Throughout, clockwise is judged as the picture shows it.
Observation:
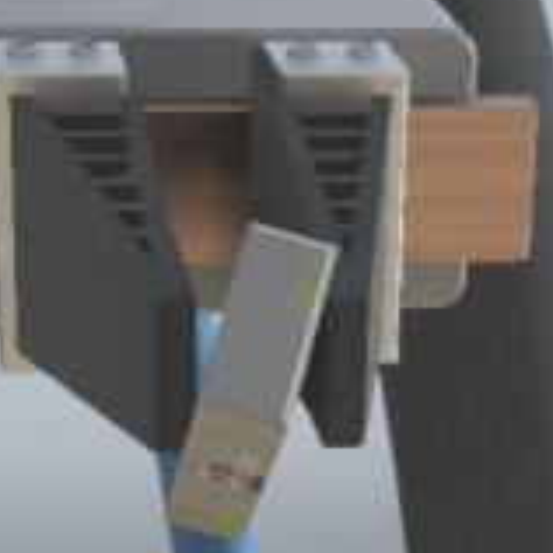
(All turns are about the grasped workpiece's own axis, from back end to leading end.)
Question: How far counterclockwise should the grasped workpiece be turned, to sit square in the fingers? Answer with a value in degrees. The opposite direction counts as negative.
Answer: 19

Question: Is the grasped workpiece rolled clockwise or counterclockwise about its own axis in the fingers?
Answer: Clockwise
